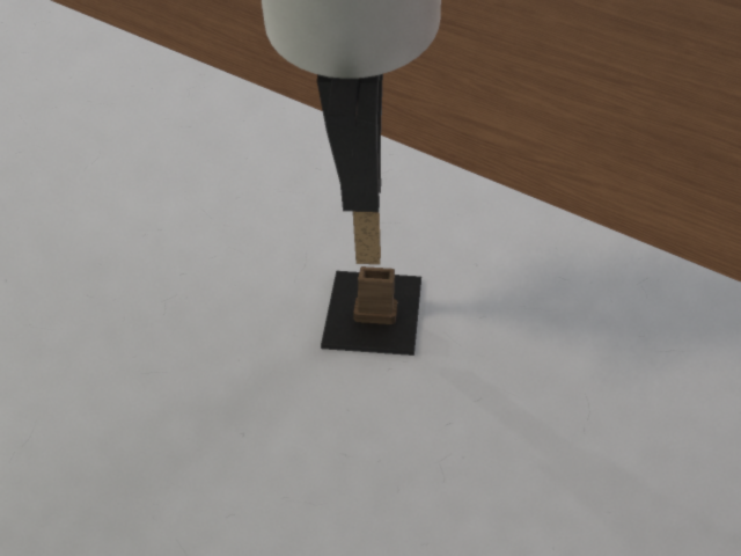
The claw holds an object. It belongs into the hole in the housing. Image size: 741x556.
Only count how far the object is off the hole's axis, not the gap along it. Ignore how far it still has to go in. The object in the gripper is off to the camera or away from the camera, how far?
To the camera, 6.6 mm.
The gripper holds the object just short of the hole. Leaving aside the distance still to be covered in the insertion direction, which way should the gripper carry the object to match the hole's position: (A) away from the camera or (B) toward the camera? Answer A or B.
A
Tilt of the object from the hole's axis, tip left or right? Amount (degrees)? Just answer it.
Right, 2°
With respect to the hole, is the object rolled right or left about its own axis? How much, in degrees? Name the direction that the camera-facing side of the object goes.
Right, 1°
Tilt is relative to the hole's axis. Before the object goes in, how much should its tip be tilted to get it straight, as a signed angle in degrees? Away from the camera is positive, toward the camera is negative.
-19°
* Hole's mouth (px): [376, 273]
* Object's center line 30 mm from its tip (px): [366, 221]
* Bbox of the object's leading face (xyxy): [355, 253, 380, 264]
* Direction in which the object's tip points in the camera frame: [0.03, 0.58, 0.81]
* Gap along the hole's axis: 13.3 mm
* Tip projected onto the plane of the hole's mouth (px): [368, 281]
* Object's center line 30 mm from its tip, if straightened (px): [369, 207]
